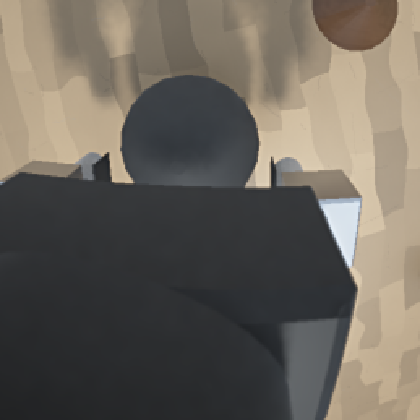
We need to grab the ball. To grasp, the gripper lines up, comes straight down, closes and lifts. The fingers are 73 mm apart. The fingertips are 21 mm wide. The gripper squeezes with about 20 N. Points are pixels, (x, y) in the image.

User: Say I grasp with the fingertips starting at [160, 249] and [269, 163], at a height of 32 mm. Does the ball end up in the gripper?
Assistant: No.
